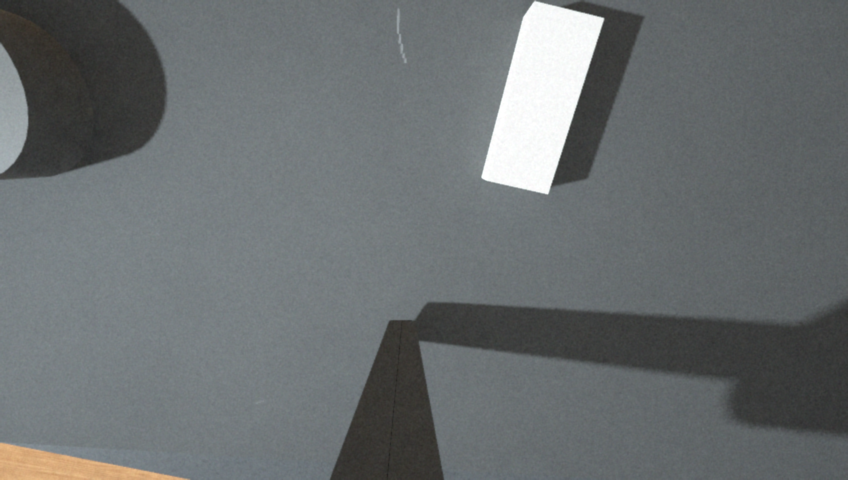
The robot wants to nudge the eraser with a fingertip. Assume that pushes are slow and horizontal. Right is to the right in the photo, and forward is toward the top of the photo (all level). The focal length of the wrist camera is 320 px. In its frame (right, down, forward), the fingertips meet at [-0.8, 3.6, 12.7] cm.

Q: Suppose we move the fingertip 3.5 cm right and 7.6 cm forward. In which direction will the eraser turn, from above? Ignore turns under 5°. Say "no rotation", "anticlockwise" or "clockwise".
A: clockwise
